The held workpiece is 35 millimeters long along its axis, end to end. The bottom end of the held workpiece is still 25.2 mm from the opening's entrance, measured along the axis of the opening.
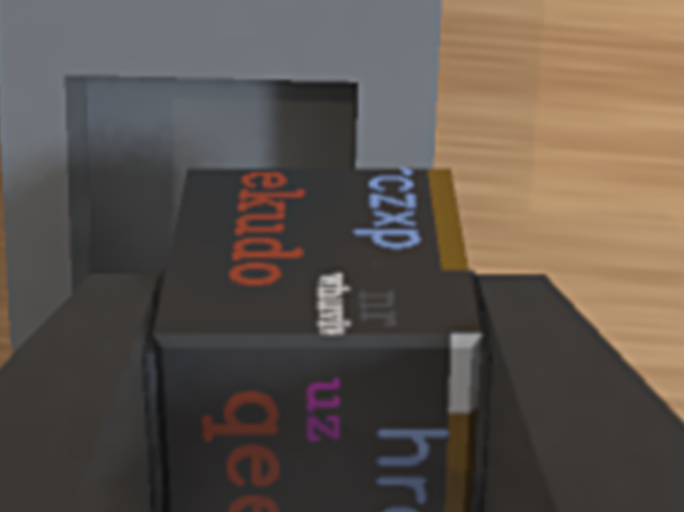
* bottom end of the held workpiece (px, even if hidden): x=319, y=283
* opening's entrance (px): x=211, y=220
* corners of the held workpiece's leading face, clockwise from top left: x=195, y=172, x=442, y=172, x=434, y=387, x=204, y=387
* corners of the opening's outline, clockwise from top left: x=64, y=74, x=358, y=81, x=349, y=357, x=73, y=351
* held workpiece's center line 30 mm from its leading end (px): x=317, y=441
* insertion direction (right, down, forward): [-0.01, -0.35, 0.94]
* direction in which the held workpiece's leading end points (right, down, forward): [0.00, -0.48, 0.88]
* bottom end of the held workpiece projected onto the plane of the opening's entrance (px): x=318, y=216
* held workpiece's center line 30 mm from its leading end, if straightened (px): x=320, y=395
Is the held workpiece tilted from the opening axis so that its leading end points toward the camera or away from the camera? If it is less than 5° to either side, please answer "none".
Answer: toward
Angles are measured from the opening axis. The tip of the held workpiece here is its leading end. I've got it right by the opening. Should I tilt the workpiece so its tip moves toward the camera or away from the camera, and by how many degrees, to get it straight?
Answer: Tip away from the camera, 8.1°
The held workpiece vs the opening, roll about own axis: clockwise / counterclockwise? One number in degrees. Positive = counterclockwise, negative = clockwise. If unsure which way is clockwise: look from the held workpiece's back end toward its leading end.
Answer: 1.5
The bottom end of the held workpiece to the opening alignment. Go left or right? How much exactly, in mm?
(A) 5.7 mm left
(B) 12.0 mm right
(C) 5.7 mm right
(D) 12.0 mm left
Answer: D
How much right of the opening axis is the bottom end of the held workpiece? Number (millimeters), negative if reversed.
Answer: 12.0
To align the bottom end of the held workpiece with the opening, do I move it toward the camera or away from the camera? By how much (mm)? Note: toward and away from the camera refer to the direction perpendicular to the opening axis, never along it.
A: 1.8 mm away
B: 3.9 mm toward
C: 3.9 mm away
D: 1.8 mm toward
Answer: A
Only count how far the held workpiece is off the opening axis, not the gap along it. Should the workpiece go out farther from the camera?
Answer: Yes
